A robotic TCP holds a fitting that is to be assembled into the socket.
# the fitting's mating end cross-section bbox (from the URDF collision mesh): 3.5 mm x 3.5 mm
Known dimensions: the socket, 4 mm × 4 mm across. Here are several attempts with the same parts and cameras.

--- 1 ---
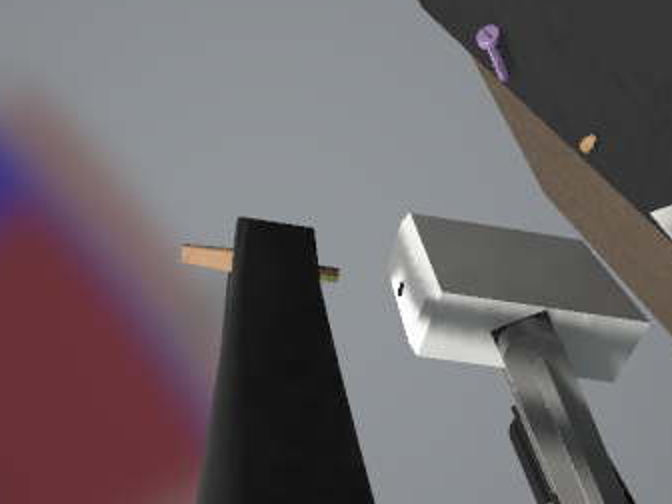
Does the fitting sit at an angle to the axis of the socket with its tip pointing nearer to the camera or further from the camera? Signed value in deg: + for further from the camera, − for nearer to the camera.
0
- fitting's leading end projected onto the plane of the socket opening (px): (402, 285)
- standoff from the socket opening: 17 mm

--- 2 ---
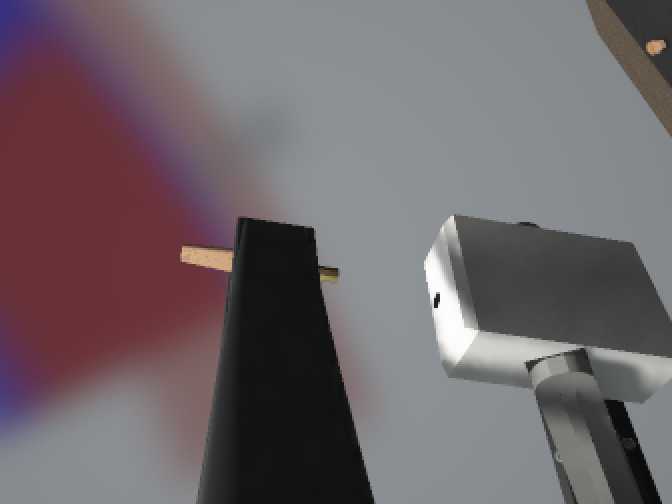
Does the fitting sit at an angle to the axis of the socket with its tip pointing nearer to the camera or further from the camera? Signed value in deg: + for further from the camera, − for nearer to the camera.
-1
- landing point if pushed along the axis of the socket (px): (434, 290)
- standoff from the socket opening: 25 mm

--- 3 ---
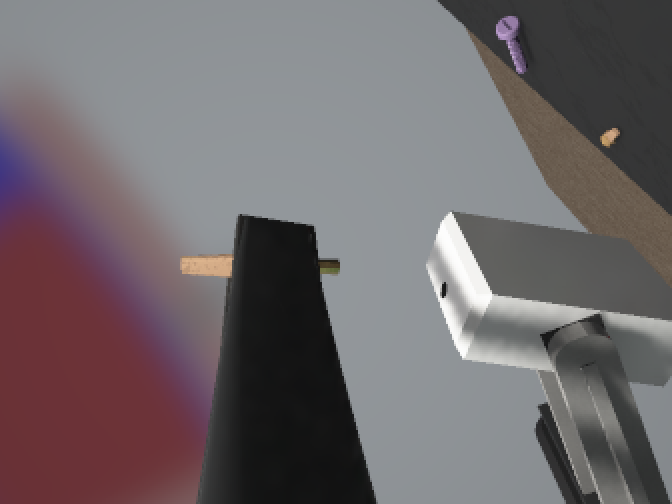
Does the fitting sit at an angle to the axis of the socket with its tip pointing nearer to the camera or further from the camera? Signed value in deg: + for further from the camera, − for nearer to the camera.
-5
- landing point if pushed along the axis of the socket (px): (440, 282)
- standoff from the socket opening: 26 mm

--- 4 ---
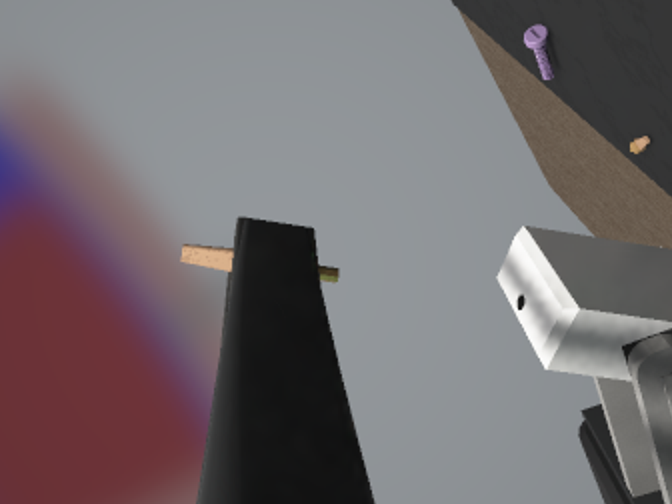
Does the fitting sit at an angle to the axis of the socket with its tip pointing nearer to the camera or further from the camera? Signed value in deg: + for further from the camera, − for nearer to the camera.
0
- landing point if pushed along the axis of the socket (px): (520, 302)
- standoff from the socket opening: 48 mm

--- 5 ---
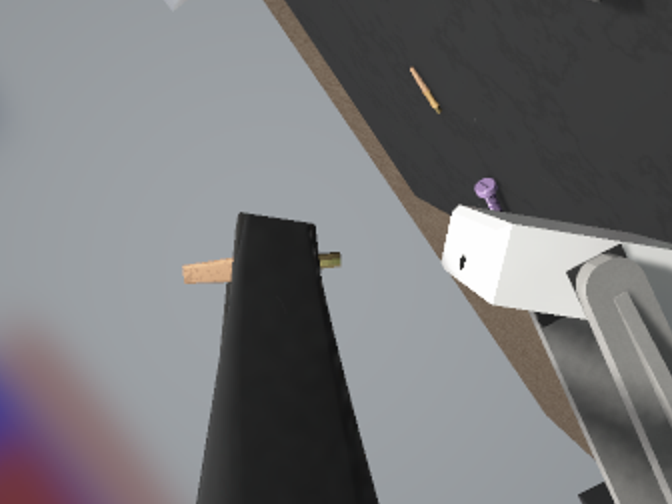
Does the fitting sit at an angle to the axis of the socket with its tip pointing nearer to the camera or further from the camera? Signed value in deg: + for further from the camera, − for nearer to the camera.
-1
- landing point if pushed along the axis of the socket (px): (458, 277)
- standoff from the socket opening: 30 mm

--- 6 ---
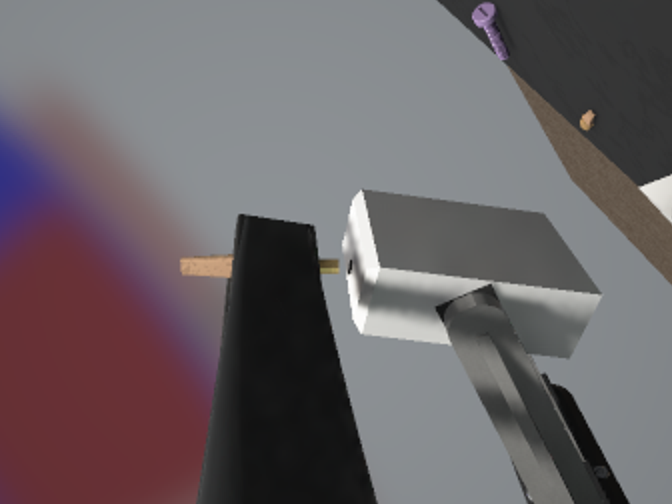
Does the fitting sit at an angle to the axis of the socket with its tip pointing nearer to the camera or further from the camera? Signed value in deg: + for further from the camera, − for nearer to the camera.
-5
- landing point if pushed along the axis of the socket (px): (350, 268)
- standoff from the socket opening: 3 mm

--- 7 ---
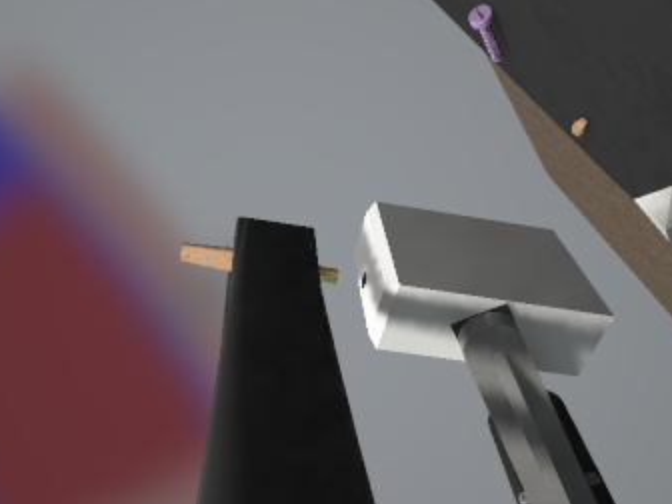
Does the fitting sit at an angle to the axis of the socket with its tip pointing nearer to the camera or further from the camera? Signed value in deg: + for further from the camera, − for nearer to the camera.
-1
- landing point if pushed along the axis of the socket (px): (363, 280)
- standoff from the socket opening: 7 mm
